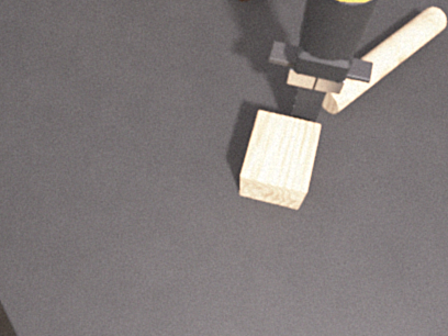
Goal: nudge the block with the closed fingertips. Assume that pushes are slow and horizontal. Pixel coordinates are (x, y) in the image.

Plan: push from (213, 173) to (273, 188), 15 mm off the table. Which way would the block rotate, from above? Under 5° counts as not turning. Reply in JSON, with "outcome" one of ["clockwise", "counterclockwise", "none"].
{"outcome": "counterclockwise"}
